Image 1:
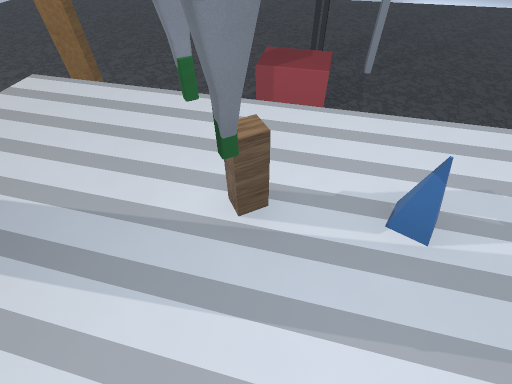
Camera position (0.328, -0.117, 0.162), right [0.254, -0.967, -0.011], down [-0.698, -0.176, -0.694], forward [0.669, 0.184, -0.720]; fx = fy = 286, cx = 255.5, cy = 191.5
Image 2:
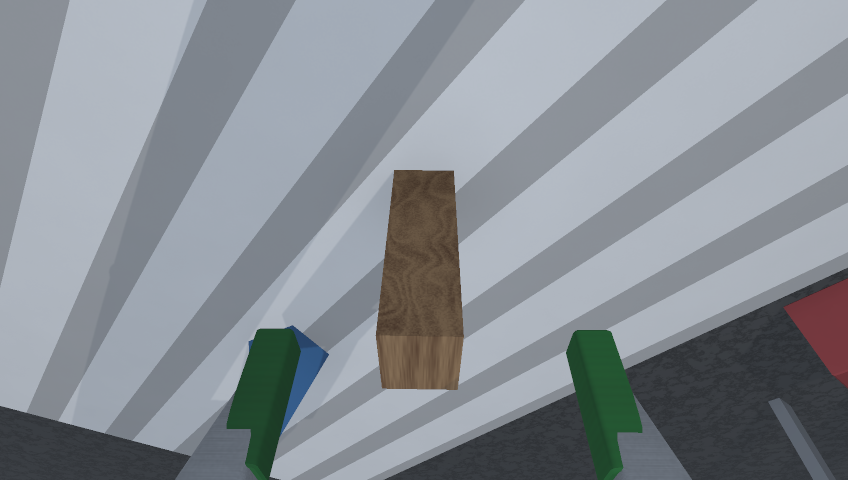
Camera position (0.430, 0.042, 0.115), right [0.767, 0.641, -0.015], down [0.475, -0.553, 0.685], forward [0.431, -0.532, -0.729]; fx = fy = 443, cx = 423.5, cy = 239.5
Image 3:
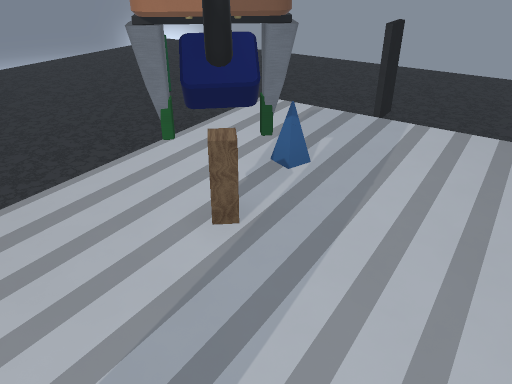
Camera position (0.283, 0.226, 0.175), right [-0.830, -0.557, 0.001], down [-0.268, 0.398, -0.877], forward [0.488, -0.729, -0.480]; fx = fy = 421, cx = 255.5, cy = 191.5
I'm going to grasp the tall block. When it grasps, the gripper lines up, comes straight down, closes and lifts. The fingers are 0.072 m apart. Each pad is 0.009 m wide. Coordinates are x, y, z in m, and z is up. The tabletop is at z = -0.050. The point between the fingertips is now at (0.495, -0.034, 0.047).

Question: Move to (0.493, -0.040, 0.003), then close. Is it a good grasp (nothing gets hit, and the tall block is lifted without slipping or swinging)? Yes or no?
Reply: No

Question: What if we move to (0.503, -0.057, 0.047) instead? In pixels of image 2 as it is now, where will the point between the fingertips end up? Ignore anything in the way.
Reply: (404, 383)
